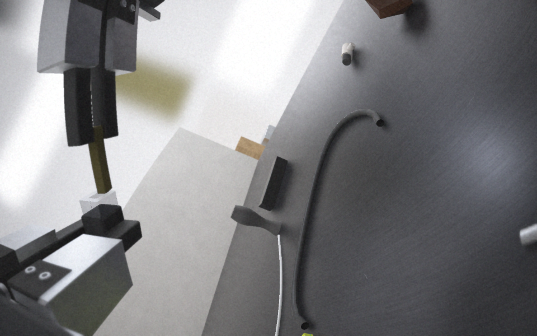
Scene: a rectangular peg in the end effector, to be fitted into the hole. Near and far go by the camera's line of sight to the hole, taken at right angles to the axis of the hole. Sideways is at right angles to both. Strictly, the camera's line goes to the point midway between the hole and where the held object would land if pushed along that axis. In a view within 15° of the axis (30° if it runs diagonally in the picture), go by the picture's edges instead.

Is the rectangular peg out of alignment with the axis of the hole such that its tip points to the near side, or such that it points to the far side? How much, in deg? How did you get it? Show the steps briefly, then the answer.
If it were straight, the rectangular peg would be seen about 74° from end-on
It's seen about 72° from end-on
Its back end leans 74 - 72 = 2° to the near side, so its tip points to the far side
So: Far side, 2 degrees
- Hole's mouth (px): (97, 195)
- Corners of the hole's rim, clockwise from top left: (88, 197), (98, 192), (106, 192), (96, 198)
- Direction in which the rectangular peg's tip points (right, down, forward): [0.01, 0.96, 0.29]
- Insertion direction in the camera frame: [0.01, 0.97, 0.25]
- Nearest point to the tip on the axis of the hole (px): (96, 192)
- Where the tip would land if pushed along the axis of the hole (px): (105, 194)
